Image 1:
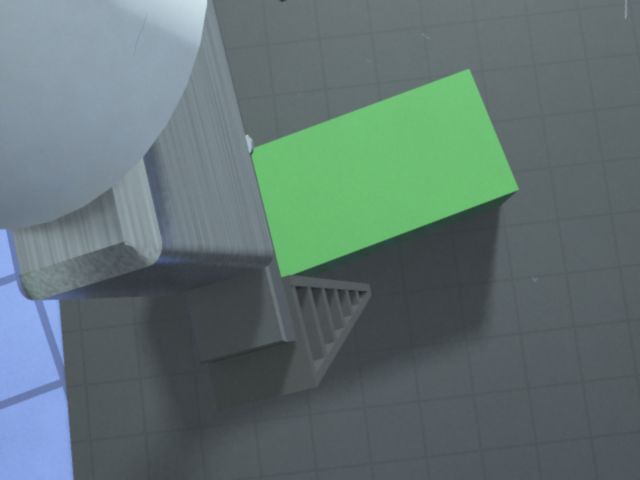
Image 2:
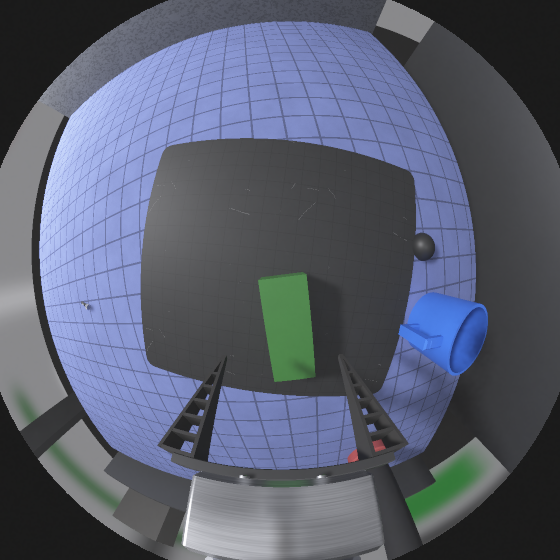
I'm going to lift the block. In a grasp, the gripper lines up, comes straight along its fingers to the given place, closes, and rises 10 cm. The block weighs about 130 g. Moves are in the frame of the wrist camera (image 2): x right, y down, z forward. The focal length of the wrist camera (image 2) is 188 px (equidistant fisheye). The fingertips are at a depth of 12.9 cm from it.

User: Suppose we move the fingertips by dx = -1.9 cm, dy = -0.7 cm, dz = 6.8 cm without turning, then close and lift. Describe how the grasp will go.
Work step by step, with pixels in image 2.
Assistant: Open fingertips: (226, 326) and (302, 326)
Their height above the table: 0.3 cm
Way in: a finger hits the block at (305, 348).
Answer: A finger hits the block on the way in.
